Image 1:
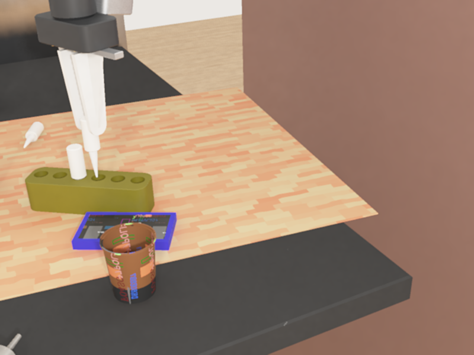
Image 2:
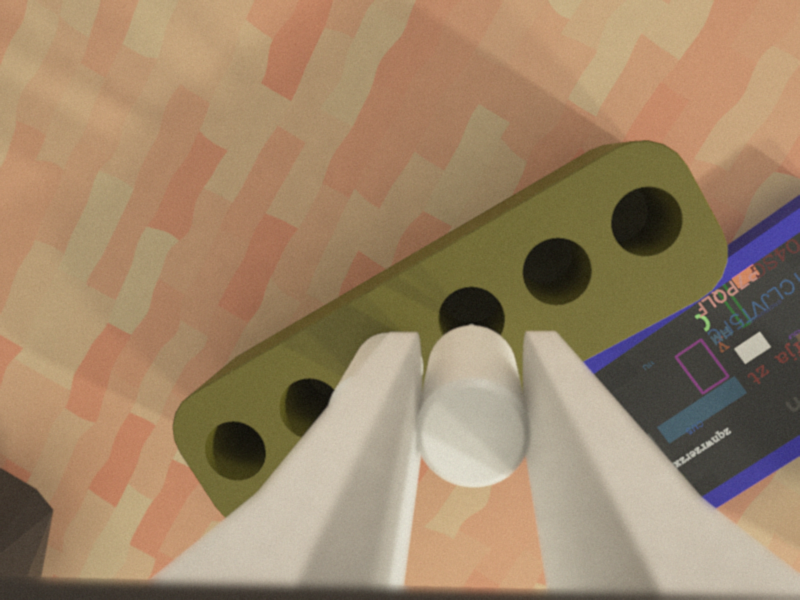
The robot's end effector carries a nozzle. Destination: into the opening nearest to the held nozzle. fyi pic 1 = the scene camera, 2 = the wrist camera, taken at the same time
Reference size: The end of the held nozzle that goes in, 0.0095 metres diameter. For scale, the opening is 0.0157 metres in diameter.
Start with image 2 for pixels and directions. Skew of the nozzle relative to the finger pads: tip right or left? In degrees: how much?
0°
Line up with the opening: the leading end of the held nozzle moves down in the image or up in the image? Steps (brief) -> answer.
Tip at (471, 328), opening at (471, 319)
Gap along the axis ≈ 1.8 mm
Pushed straight in, it lands at (471, 326)
Its miss has a component of 7.3 px down in the image
Scale that way ≈ 4.17 px/mm
Offset = 7.3 / 4.17 = 1.8 mm
=> Up
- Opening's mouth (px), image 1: (98, 177)
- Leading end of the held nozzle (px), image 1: (96, 176)
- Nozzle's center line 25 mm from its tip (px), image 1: (93, 156)
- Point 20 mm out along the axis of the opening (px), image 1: (95, 161)
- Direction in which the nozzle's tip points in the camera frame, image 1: [0.03, 0.88, 0.47]
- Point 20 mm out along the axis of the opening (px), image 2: (471, 339)
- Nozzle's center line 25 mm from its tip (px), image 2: (471, 355)
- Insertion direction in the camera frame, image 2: [0.09, -0.18, 0.98]
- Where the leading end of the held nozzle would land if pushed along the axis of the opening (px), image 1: (97, 178)
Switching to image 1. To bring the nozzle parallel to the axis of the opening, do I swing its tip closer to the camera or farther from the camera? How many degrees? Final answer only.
0°
